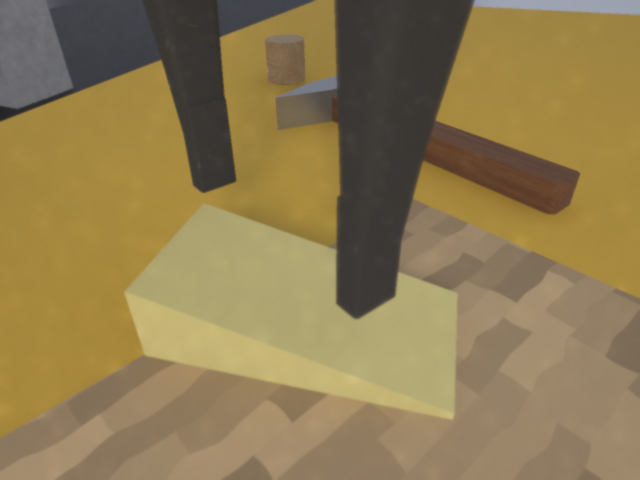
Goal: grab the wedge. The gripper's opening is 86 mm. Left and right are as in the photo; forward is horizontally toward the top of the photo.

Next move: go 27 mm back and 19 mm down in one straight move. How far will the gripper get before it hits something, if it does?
About 10 mm
